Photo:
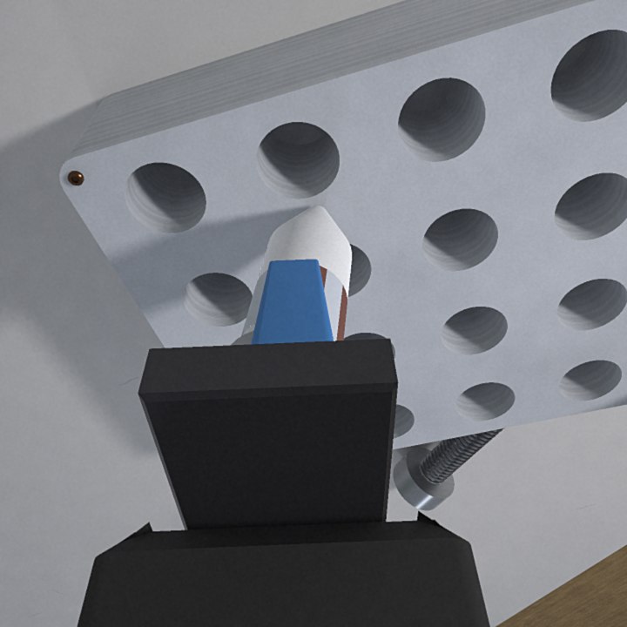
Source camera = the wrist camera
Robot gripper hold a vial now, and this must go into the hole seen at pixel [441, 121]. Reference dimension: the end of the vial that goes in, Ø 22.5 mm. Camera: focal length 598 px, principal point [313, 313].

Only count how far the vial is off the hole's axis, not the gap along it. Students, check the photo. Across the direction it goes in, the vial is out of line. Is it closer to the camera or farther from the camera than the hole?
Farther

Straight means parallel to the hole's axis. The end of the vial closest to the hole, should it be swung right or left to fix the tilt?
It should be swung left.

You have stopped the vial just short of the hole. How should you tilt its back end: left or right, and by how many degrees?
Right, 7°

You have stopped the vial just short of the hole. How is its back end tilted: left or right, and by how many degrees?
Left, 7°

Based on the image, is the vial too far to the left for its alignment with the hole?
Yes

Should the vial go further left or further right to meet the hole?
right
